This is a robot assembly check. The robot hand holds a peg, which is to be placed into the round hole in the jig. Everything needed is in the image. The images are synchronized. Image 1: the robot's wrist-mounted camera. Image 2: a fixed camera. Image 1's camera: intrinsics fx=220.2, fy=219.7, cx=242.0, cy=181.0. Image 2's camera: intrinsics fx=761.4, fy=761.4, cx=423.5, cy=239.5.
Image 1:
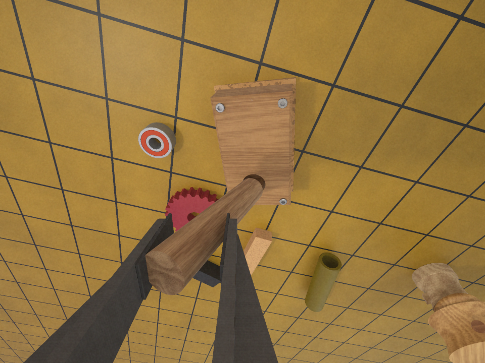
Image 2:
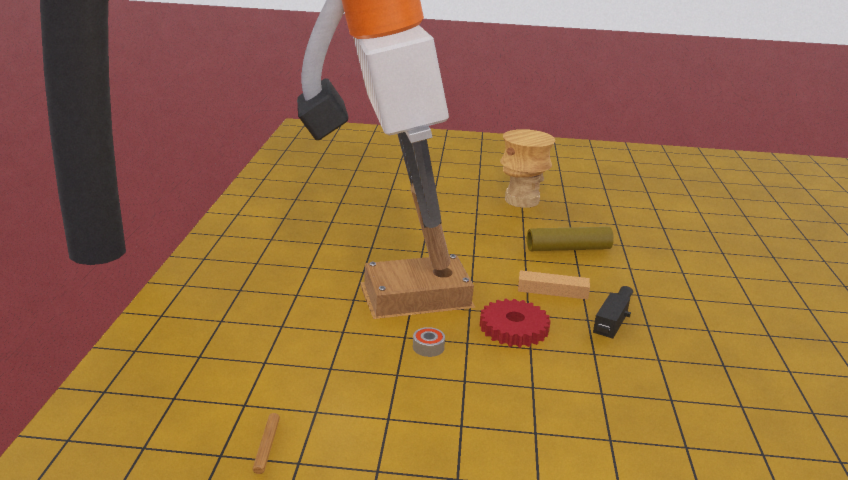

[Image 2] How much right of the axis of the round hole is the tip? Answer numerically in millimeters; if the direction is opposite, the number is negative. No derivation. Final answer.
-2.2

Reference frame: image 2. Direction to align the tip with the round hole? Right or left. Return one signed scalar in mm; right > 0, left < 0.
+2.2

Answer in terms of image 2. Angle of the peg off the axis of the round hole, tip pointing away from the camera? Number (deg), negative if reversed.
+17

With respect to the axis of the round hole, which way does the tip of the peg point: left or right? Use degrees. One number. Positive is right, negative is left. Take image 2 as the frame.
+13

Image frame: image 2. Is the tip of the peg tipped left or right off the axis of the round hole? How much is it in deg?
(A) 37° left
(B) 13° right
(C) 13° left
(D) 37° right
B
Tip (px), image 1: [251, 189]
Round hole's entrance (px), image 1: [253, 184]
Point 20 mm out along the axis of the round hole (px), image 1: [250, 202]
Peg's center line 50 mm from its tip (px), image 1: [216, 222]
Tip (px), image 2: [440, 262]
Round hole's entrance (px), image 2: [442, 272]
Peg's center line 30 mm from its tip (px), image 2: [434, 237]
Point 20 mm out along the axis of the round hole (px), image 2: [444, 251]
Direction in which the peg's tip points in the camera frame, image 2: [0.18, 0.67, 0.72]
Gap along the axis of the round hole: 10.1 mm
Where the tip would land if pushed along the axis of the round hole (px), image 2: [439, 272]
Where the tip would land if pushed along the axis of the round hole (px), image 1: [252, 181]

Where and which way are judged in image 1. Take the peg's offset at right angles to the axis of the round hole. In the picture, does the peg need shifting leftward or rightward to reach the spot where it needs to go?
It needs shifting rightward.

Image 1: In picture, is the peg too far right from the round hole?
No
